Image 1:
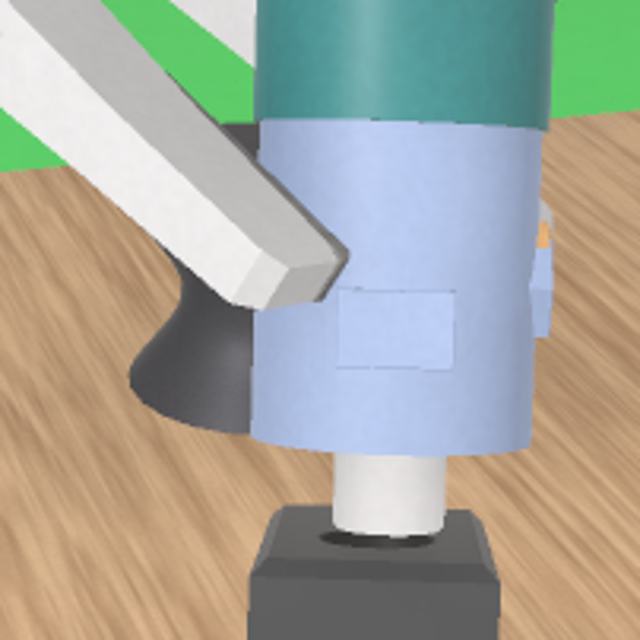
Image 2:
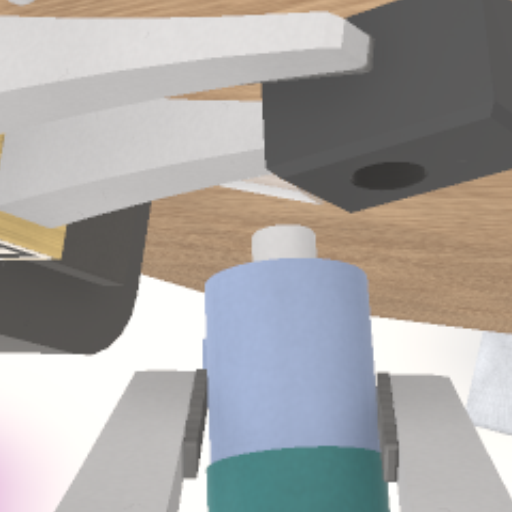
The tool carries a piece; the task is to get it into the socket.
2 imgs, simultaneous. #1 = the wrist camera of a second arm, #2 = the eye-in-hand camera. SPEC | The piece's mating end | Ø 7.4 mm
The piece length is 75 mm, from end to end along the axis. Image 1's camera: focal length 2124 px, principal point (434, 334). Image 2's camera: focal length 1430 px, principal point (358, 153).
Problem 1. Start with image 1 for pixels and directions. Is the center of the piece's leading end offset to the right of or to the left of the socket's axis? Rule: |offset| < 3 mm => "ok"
ok

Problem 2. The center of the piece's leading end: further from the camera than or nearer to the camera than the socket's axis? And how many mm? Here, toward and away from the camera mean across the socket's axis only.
14.8 mm nearer

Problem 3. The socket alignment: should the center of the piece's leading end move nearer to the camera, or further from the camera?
further
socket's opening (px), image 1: (377, 538)
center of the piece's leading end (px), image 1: (388, 527)
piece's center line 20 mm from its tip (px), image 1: (398, 224)
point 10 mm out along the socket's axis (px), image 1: (381, 402)
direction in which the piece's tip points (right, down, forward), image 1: [-0.03, 1.00, 0.06]
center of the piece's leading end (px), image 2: (283, 234)
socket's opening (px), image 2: (389, 176)
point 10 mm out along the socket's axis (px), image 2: (396, 261)
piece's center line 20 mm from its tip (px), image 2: (293, 406)
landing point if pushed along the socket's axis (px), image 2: (281, 209)
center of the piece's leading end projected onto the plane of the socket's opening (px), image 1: (386, 574)

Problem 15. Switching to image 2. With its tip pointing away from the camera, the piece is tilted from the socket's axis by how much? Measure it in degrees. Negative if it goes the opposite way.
0
